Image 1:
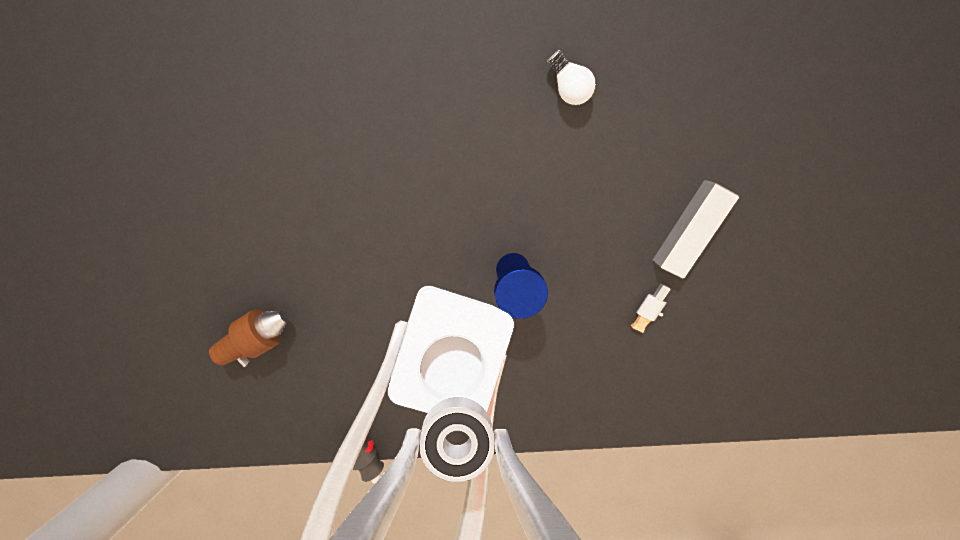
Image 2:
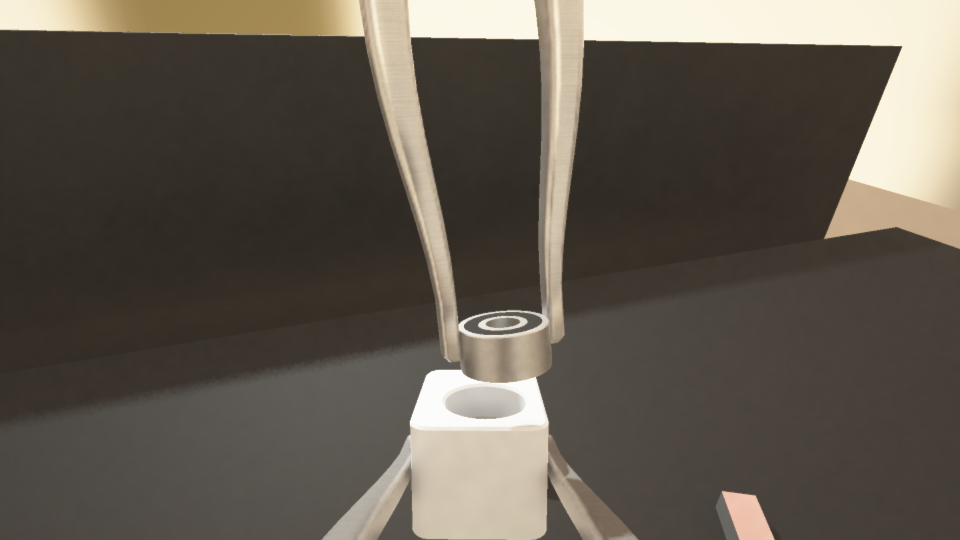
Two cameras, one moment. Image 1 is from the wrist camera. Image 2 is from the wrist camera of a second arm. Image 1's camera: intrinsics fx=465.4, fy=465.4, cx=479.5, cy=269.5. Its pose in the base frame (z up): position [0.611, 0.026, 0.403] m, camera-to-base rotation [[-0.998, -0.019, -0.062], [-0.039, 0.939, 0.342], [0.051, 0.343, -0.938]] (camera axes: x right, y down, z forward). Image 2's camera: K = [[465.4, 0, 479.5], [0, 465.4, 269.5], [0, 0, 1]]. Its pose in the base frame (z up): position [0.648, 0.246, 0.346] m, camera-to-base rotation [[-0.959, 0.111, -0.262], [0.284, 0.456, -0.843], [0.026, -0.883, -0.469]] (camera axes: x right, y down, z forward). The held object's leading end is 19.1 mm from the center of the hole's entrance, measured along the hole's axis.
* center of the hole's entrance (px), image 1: (453, 369)
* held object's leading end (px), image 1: (457, 431)
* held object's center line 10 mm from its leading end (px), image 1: (457, 441)
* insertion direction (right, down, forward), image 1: [-0.13, -0.01, 0.99]
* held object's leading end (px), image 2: (506, 364)
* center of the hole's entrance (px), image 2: (485, 399)
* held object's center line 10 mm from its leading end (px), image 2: (503, 331)
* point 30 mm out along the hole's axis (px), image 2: (485, 313)
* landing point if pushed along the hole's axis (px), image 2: (505, 425)
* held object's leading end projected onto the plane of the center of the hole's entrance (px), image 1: (453, 416)
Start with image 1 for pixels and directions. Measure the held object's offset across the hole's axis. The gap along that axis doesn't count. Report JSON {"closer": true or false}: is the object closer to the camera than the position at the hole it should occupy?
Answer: {"closer": false}
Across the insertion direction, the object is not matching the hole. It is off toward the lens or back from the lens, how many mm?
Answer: Back from the lens, 19.0 mm.
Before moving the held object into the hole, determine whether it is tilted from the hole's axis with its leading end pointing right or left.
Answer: right
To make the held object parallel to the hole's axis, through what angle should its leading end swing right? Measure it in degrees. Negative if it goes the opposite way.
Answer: -5.1
